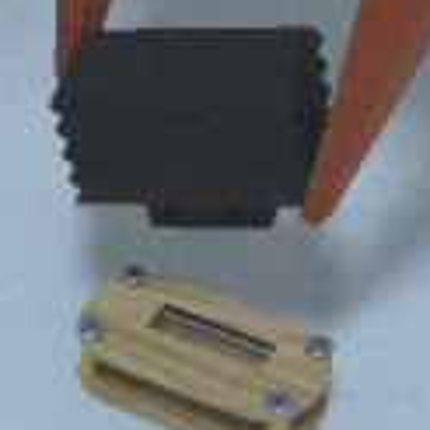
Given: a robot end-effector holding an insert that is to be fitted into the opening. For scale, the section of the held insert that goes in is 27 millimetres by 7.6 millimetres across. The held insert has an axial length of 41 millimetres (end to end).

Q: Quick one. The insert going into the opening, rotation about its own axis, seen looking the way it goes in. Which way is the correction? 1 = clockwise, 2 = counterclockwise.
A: 1
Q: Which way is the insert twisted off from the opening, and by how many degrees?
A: Counterclockwise, 13°
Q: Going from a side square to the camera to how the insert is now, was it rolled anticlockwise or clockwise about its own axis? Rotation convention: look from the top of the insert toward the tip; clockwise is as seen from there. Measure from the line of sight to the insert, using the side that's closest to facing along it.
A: Clockwise
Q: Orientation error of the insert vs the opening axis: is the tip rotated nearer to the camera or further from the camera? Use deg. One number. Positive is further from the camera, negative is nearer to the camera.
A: -1
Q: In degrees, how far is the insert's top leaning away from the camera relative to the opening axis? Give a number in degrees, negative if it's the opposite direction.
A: 1
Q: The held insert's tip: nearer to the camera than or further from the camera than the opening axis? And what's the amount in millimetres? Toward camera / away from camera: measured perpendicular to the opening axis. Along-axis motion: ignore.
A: Further, 3.1 mm
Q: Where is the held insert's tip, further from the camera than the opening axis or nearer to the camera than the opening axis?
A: Further
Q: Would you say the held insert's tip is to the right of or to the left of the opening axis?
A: Left
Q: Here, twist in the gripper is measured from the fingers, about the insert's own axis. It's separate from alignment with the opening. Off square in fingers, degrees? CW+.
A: -21°
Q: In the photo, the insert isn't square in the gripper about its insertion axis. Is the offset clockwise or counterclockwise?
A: Counterclockwise
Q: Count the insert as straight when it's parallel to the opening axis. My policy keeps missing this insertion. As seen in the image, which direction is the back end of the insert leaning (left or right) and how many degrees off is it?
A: Left, 13 degrees
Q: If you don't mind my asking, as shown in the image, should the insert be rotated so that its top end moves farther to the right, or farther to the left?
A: Its top end should move 13° farther to the right.
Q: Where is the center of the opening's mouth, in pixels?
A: (212, 336)
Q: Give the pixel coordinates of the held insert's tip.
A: (216, 217)
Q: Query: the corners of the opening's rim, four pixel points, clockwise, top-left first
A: (165, 302), (278, 346), (260, 370), (146, 326)
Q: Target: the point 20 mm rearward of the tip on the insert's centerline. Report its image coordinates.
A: (200, 142)
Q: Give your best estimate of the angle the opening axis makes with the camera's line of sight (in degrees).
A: 47°
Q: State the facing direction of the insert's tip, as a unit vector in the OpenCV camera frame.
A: [0.22, 0.65, 0.73]
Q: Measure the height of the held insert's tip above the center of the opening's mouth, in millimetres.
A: 31.6 mm
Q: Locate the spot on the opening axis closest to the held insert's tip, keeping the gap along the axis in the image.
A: (221, 227)
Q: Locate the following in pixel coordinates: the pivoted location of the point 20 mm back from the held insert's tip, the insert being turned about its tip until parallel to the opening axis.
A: (222, 143)
